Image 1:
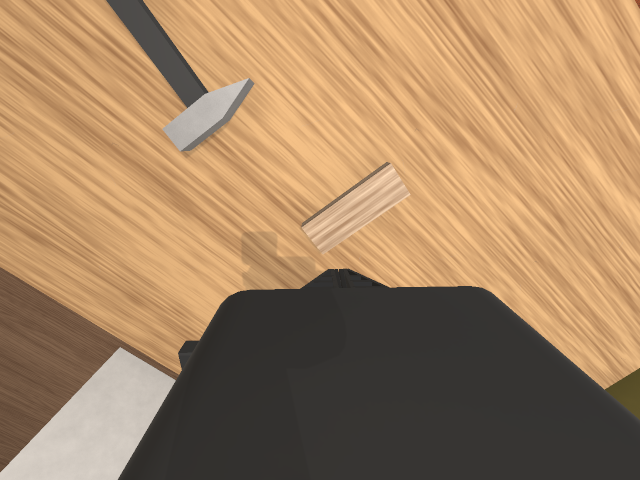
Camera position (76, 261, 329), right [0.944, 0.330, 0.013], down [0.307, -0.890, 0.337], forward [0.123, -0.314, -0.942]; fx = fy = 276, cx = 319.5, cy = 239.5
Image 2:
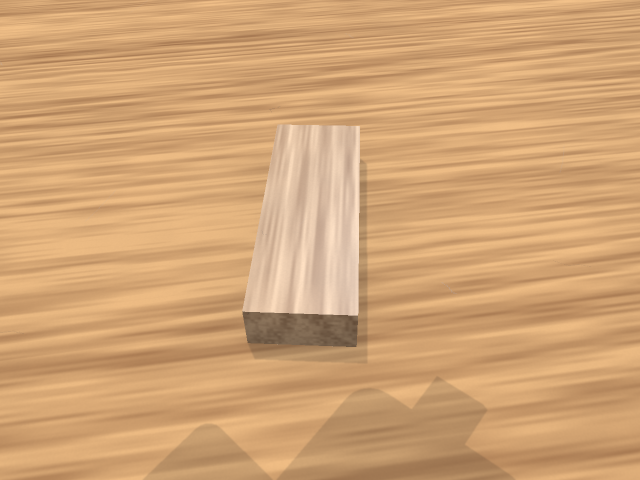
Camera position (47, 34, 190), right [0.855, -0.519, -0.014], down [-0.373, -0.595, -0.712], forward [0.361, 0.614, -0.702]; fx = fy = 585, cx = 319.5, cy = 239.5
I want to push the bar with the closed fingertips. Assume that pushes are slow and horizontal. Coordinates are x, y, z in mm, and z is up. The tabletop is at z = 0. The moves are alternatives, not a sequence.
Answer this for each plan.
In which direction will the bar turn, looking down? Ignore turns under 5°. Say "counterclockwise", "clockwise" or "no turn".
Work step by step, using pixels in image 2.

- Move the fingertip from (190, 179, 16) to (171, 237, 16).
Center of mass: (311, 219)
Path: (429, 205) to (325, 153)
Looking along the push, its line passes 36 mm right of the center of mass.
Pushing on the right turns it counterclockwise.
Answer: counterclockwise

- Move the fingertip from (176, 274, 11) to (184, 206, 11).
Center of mass: (311, 219)
Path: (298, 124) to (383, 186)
Looking along the push, its line passes 41 mm left of the center of mass.
Pushing on the left turns it clockwise.
Answer: clockwise
